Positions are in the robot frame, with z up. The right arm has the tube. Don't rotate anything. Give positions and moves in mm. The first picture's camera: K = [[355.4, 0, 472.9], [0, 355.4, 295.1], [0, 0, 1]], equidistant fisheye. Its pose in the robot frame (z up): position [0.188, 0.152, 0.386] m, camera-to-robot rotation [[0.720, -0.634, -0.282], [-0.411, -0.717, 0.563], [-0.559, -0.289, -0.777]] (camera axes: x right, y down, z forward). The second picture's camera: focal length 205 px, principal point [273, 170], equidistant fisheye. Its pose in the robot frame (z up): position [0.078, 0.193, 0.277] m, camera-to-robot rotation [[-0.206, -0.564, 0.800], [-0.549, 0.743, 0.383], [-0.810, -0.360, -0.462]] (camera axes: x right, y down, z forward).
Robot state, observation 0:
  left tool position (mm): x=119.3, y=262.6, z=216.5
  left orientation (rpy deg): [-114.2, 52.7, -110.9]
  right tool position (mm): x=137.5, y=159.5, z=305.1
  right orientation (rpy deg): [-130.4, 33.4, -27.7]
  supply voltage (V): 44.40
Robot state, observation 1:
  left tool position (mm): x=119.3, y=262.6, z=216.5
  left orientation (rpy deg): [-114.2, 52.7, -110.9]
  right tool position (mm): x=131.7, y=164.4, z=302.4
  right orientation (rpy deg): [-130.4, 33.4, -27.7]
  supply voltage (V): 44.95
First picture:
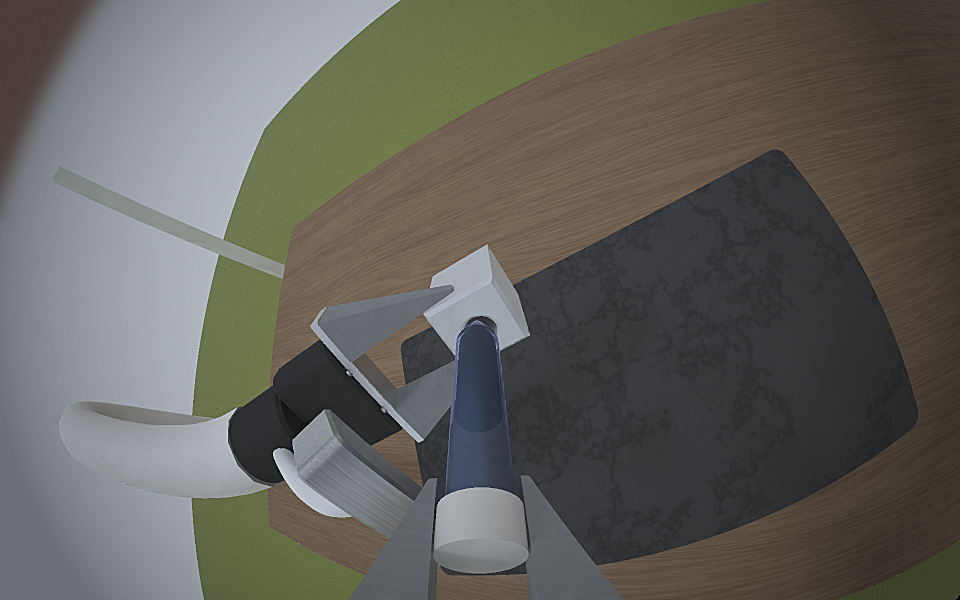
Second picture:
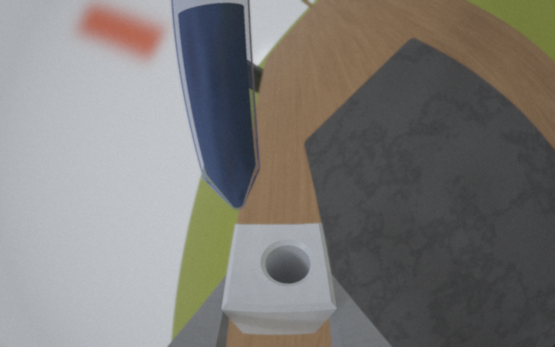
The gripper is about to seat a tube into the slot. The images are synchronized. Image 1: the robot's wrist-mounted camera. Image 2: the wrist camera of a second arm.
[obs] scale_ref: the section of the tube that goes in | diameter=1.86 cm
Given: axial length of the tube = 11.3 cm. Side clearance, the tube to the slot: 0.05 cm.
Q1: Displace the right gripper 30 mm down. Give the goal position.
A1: x=131.7, y=164.4, z=272.4
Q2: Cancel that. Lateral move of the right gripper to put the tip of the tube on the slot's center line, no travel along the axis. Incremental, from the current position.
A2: x=-12.0, y=-9.5, z=-13.3
